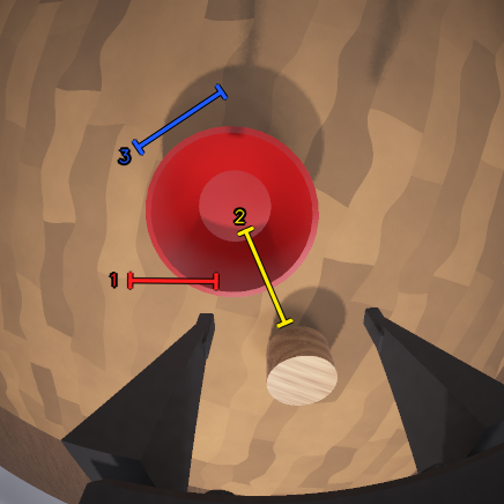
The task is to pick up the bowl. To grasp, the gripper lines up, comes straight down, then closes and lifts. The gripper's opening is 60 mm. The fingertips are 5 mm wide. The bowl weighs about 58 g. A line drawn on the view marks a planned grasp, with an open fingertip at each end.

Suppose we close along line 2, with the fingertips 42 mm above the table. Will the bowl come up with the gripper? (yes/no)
no
